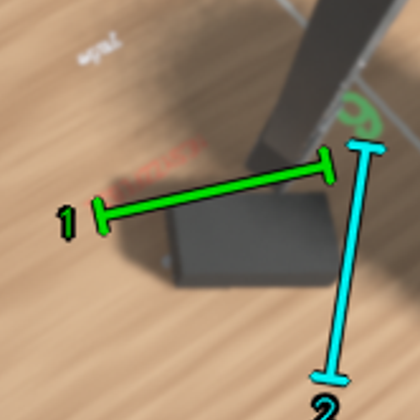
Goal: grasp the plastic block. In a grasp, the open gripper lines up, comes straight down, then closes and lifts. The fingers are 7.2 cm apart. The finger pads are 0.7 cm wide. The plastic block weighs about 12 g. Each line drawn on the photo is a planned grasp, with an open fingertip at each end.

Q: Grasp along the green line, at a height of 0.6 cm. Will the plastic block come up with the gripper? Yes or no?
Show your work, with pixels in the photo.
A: Open fingertips: (100, 216) and (326, 165)
Way in: clear.
The fingers overlap it by 0.6 cm from their tips.
They meet a corner or a slope.
That's too steep for friction to hold.
Answer: No
